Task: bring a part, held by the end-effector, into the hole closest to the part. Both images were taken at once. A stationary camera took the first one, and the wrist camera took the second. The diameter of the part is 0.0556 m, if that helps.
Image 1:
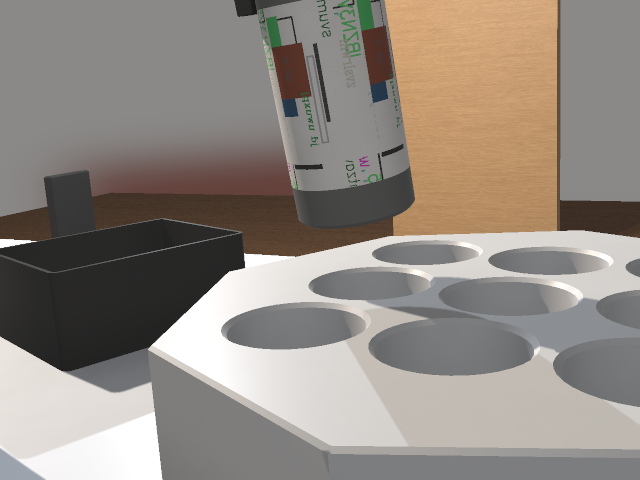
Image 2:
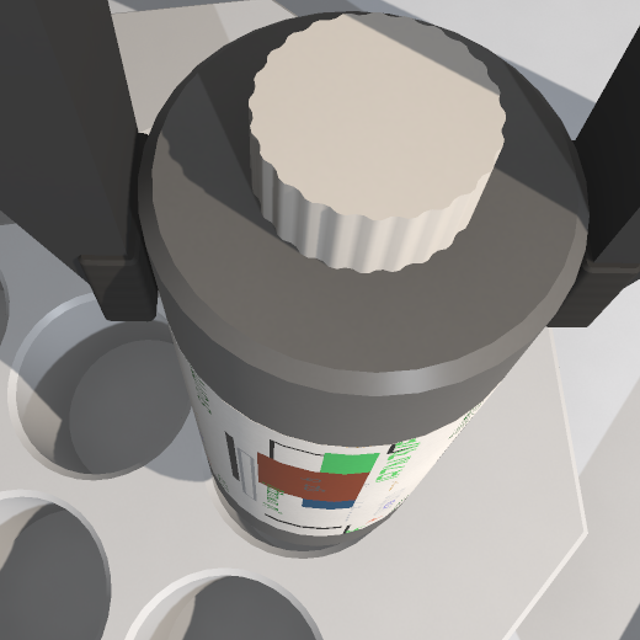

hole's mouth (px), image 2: (301, 451)
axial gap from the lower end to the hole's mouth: 34.2 mm

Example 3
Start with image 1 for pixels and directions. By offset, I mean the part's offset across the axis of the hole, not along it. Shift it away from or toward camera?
Toward

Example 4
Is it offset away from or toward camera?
Away
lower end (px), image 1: (357, 211)
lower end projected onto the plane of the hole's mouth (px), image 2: (319, 453)
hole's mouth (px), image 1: (371, 282)
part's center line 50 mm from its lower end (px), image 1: (338, 106)
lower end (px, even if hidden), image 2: (313, 434)

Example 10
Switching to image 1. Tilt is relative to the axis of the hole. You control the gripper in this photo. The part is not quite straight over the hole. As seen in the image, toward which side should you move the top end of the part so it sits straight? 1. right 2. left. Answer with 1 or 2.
1

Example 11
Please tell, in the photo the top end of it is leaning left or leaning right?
left
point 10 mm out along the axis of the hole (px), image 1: (370, 261)
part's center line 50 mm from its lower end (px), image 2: (326, 369)

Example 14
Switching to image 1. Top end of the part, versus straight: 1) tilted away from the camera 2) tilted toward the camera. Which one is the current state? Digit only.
2
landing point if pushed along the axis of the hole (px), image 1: (360, 281)
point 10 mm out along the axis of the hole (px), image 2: (299, 446)

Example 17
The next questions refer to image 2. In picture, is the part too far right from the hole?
Yes
